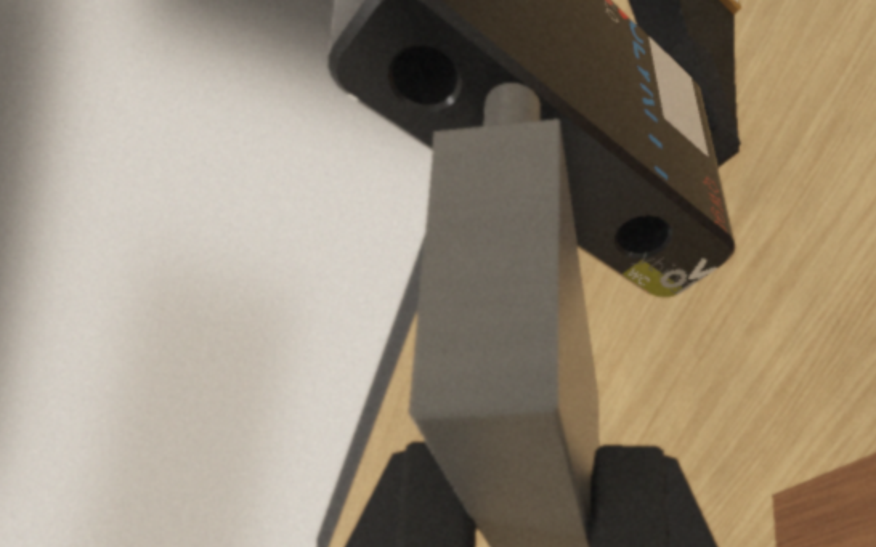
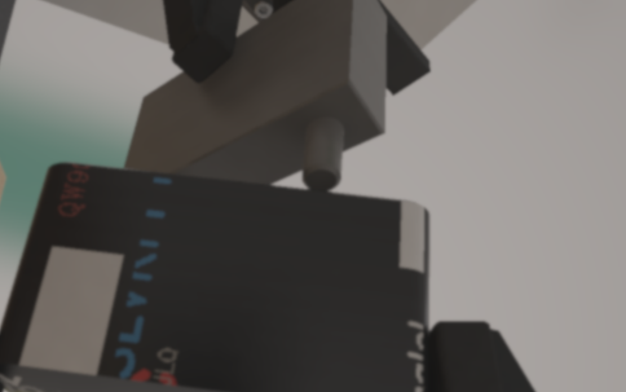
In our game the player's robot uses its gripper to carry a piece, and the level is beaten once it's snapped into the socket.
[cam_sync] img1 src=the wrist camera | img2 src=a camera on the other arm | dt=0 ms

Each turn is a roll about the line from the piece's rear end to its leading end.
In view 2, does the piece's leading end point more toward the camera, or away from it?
toward
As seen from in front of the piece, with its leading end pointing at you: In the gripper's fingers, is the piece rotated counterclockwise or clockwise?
clockwise
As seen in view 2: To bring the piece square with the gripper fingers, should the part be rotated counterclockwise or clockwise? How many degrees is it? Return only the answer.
counterclockwise, 8.8 degrees
